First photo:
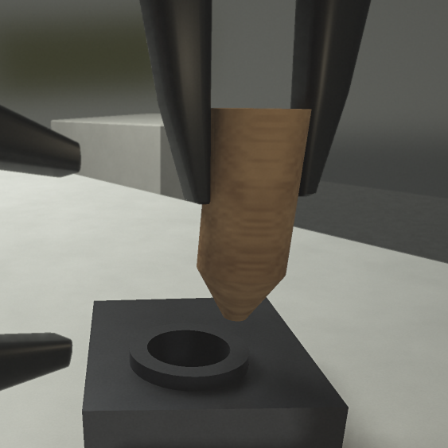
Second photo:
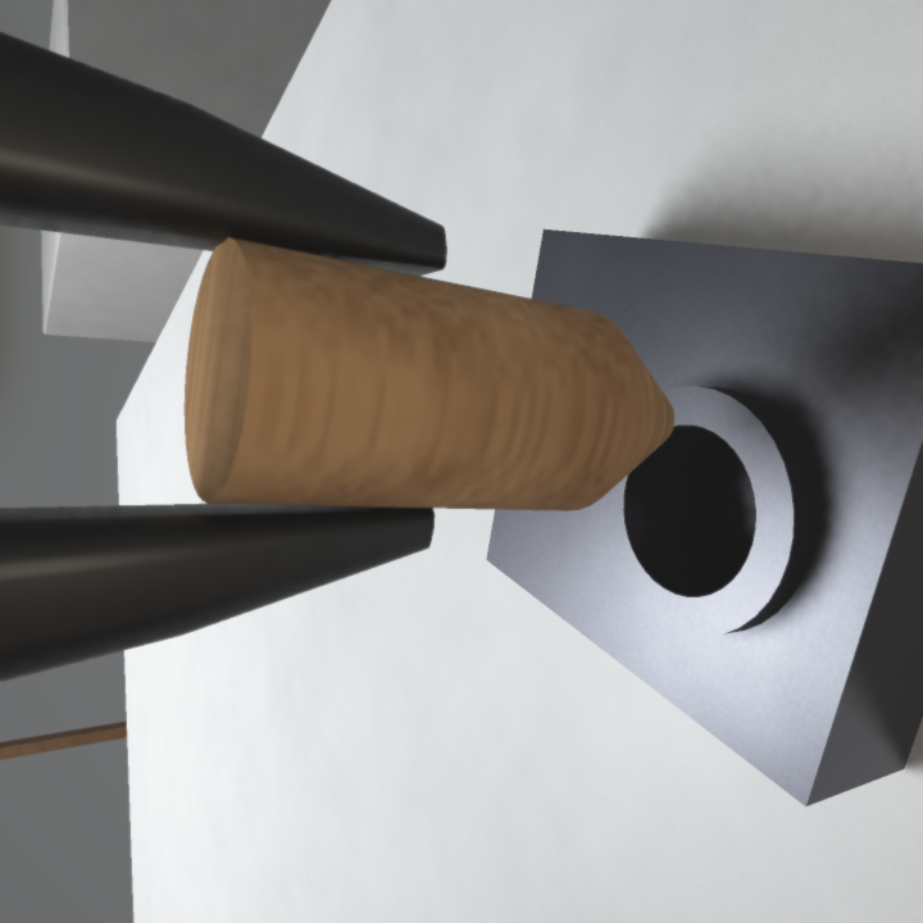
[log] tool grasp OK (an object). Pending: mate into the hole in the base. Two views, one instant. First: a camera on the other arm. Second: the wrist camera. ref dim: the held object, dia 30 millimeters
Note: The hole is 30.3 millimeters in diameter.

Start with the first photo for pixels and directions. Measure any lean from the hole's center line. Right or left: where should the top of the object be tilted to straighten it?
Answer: left
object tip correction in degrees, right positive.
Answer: 3.0
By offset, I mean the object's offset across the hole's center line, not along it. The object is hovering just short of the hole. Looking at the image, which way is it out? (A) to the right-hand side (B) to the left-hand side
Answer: A
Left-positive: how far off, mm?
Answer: -16.1 mm
